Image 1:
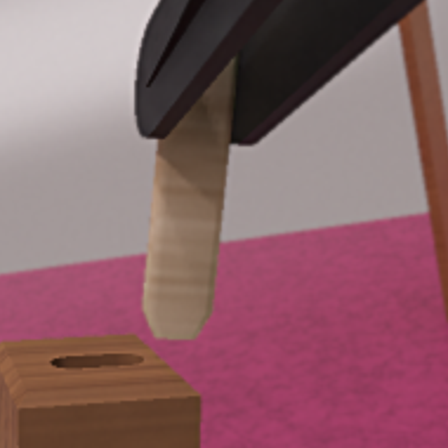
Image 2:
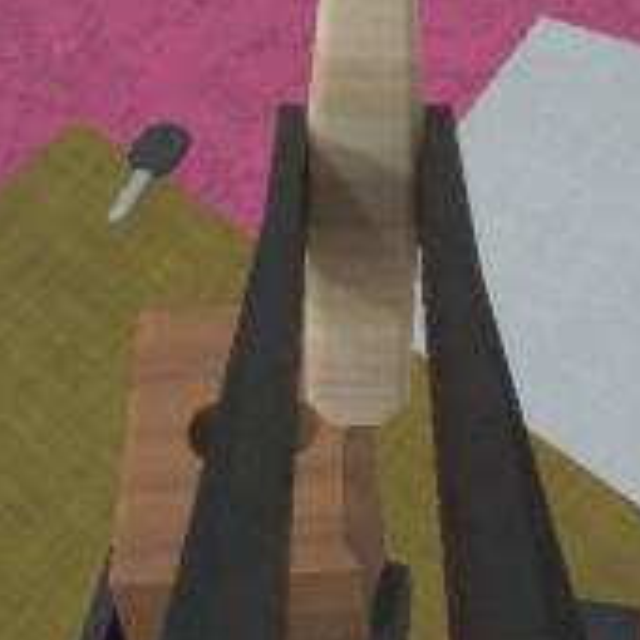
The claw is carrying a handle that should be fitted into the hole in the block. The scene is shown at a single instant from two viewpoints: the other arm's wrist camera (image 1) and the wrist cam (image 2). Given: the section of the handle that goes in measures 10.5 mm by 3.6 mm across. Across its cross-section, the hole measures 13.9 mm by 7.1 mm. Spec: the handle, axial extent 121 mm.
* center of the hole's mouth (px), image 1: (97, 360)
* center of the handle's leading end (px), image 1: (174, 337)
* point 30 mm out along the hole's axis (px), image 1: (95, 151)
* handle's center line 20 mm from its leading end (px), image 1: (188, 199)
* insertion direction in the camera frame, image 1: [0.01, 0.97, 0.24]
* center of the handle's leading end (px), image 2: (357, 416)
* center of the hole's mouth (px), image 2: (252, 428)
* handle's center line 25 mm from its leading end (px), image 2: (361, 261)
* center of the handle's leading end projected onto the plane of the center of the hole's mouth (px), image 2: (360, 434)
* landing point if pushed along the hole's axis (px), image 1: (174, 358)
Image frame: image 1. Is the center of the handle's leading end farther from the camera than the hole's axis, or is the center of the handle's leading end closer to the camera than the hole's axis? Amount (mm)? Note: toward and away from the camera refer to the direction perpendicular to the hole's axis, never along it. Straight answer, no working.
1.3 mm farther
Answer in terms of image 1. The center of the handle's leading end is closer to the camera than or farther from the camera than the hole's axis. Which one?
farther
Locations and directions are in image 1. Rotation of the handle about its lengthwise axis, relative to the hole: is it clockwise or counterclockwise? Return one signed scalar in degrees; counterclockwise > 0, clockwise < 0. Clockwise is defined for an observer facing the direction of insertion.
-1
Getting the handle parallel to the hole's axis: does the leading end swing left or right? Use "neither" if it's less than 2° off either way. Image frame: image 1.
right
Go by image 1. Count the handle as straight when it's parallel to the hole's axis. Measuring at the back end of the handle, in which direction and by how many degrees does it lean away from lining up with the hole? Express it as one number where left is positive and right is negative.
-5°
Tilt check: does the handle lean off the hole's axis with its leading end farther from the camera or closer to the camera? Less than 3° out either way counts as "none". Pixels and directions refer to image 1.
none
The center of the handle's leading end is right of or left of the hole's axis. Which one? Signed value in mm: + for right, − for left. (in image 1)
11.3
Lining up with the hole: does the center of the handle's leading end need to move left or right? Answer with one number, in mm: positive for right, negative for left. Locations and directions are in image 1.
-11.3
